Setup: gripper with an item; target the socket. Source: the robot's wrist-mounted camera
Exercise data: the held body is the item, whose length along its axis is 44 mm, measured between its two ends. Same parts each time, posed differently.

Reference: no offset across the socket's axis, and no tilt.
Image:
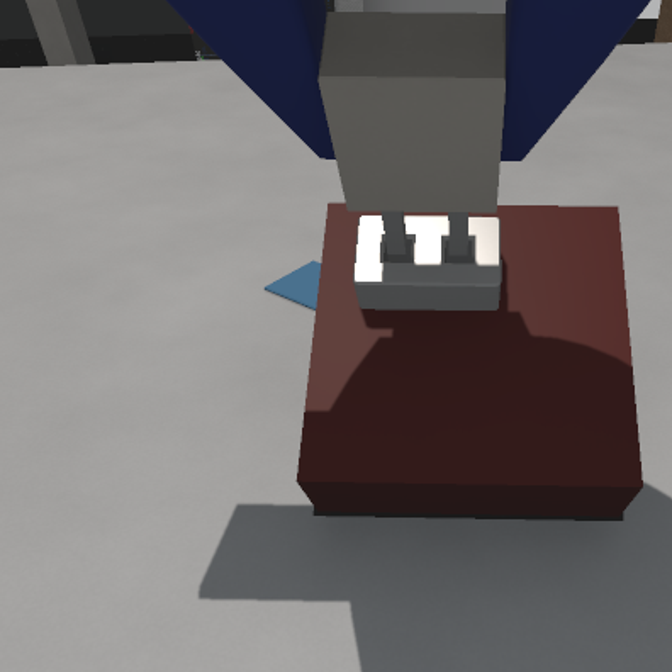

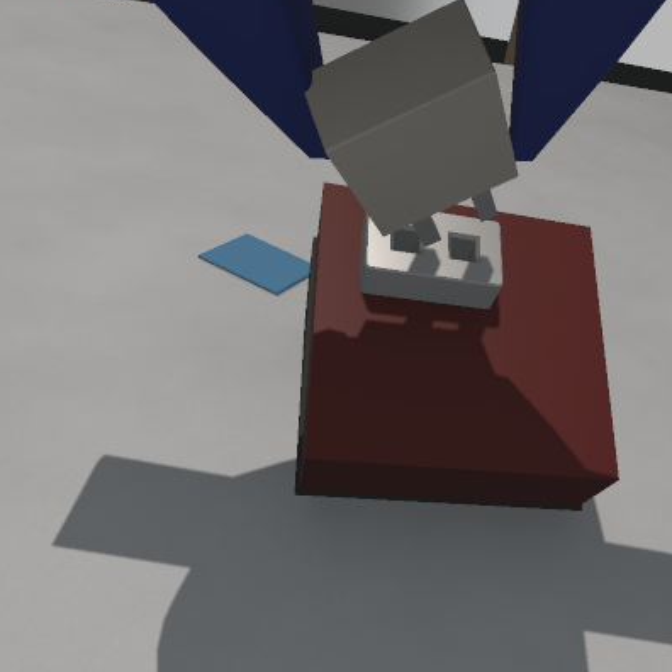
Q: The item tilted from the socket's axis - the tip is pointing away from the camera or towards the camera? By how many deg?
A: away, 21°

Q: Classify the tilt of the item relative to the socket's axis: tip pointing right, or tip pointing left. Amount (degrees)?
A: right, 21°

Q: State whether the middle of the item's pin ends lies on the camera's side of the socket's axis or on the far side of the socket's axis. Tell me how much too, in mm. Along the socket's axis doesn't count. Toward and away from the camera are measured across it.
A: far side, 1 mm

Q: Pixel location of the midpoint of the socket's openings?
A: (436, 243)

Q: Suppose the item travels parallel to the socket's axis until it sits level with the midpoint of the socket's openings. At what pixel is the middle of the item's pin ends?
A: (450, 243)

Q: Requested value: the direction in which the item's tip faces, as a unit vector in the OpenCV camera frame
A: [0.20, 0.16, 0.97]

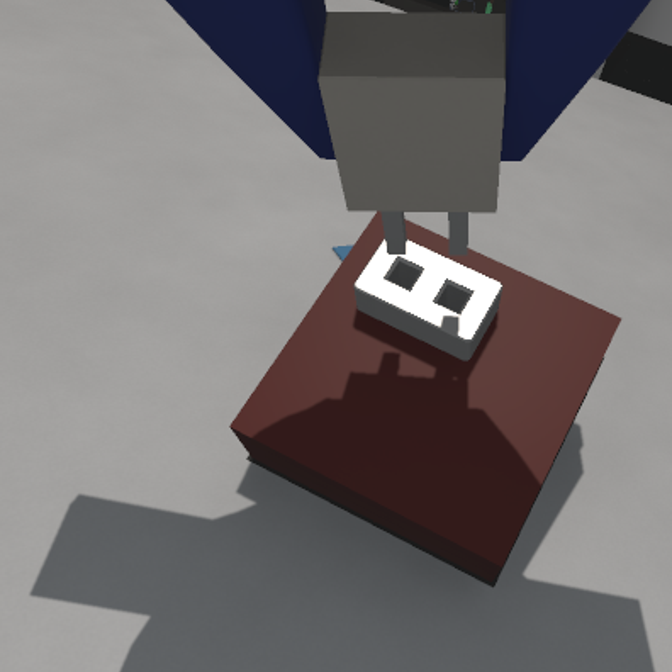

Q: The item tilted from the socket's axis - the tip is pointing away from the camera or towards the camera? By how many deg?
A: towards, 2°

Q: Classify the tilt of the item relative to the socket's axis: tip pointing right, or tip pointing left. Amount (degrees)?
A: right, 3°

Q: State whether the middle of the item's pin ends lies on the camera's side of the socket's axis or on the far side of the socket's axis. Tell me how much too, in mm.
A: camera's side, 1 mm

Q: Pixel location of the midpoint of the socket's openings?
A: (428, 284)

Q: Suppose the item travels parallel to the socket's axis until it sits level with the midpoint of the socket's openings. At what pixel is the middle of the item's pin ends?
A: (427, 287)

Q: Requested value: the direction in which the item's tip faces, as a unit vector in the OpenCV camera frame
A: [0.00, 0.38, 0.93]

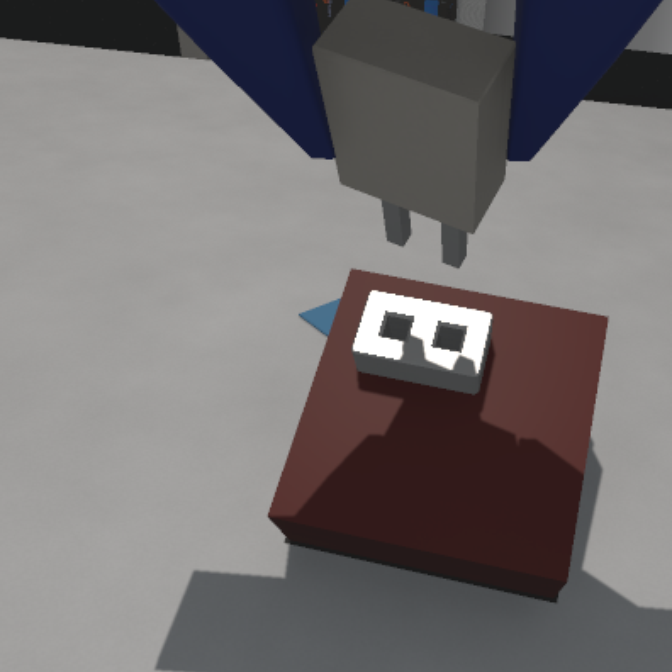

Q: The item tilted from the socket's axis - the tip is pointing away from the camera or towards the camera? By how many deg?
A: 0°

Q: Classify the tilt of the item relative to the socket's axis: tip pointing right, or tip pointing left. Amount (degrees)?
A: 0°

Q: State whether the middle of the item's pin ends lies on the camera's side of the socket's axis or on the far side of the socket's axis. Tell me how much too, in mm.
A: far side, 6 mm

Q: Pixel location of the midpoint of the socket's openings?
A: (423, 331)

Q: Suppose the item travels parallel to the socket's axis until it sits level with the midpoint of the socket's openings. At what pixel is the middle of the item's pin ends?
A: (430, 306)

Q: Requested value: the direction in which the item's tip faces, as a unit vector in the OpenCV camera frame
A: [-0.01, 0.38, 0.92]

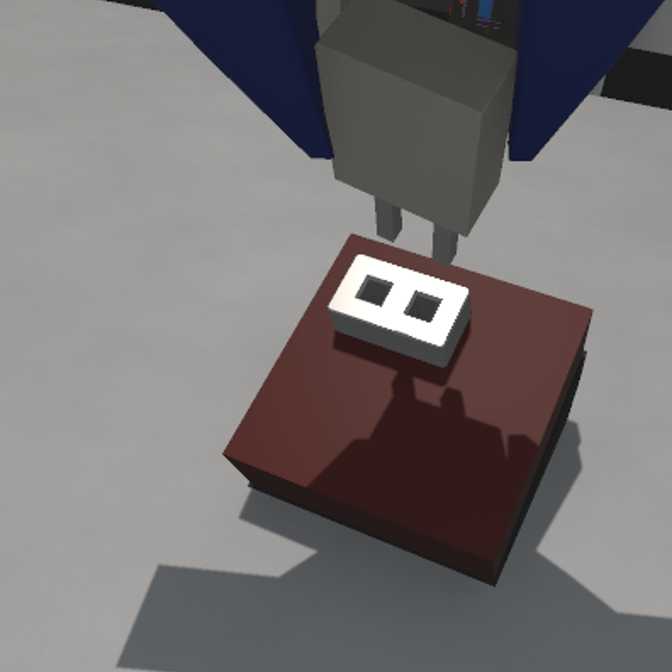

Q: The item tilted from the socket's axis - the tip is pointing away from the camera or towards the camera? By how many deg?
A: away, 4°

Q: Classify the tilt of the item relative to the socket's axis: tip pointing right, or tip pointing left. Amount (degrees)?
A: left, 6°

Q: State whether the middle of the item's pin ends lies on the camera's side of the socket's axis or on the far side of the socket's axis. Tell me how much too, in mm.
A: camera's side, 2 mm

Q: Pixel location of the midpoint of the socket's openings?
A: (398, 298)

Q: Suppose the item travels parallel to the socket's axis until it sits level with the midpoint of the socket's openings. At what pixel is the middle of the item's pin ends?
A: (425, 301)

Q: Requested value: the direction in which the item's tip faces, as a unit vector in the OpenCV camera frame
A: [-0.06, 0.35, 0.93]

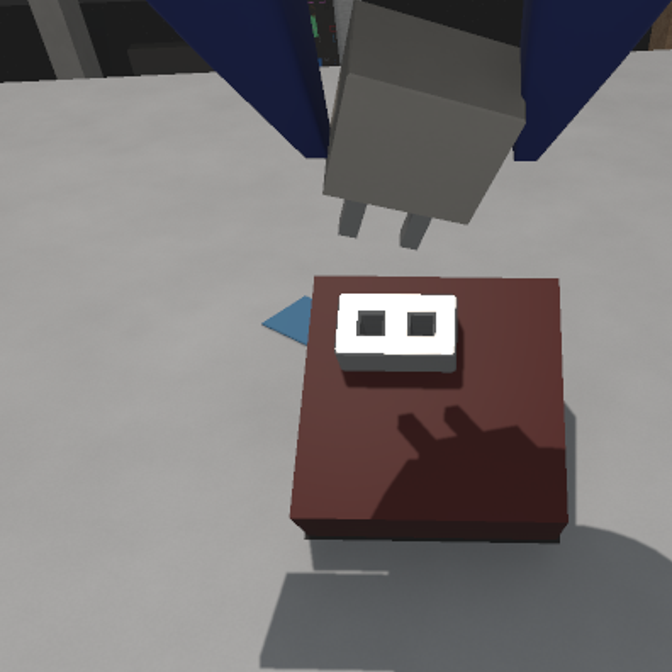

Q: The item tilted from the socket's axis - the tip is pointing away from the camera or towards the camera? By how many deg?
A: away, 6°

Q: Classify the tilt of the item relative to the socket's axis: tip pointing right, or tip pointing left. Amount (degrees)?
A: left, 17°

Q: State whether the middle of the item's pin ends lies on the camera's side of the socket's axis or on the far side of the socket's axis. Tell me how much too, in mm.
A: far side, 2 mm

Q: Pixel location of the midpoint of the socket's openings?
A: (396, 323)

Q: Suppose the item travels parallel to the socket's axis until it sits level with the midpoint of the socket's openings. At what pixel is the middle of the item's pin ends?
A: (393, 315)

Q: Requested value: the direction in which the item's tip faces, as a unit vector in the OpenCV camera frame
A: [-0.30, 0.28, 0.91]

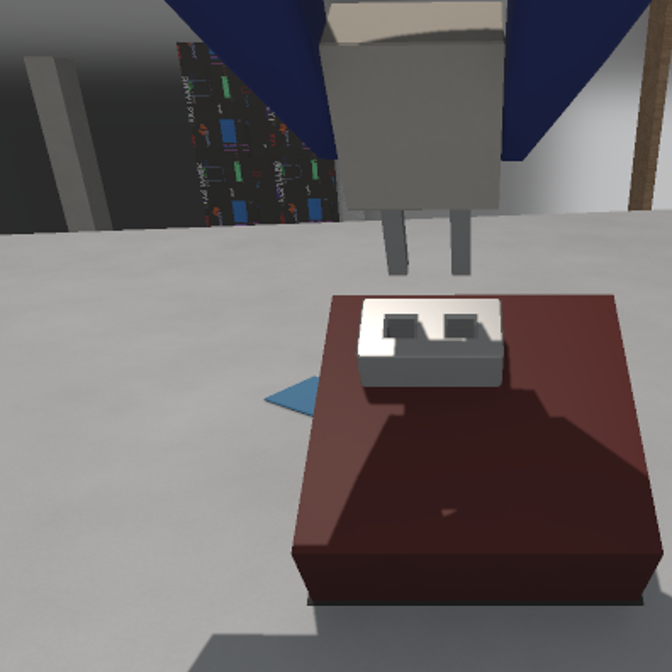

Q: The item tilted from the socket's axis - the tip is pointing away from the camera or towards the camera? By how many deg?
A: 0°

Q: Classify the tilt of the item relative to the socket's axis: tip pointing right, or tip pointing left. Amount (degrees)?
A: right, 1°

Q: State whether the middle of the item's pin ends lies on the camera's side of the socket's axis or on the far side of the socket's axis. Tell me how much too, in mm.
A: far side, 5 mm

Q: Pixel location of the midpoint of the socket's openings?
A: (430, 325)

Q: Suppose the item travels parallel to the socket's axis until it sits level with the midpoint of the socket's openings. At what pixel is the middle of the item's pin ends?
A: (431, 308)

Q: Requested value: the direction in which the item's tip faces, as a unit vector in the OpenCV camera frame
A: [0.02, 0.59, 0.80]

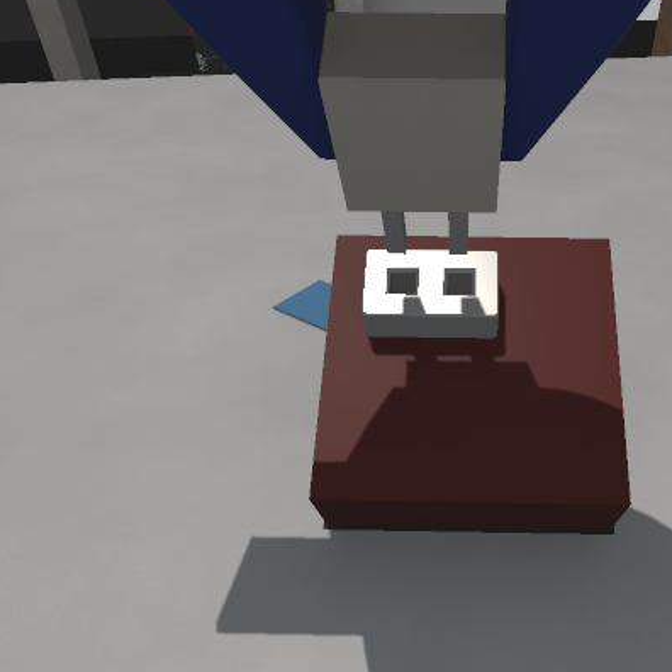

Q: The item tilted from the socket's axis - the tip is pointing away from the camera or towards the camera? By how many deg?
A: 0°

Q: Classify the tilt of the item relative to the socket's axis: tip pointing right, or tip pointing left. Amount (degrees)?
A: 0°

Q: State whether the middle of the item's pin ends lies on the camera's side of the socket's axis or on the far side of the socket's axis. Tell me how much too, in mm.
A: 0 mm

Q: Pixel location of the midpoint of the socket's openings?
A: (431, 281)

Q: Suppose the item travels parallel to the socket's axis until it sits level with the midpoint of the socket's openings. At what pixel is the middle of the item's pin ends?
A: (430, 279)

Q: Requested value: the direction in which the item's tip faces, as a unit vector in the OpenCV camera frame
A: [0.00, 0.37, 0.93]
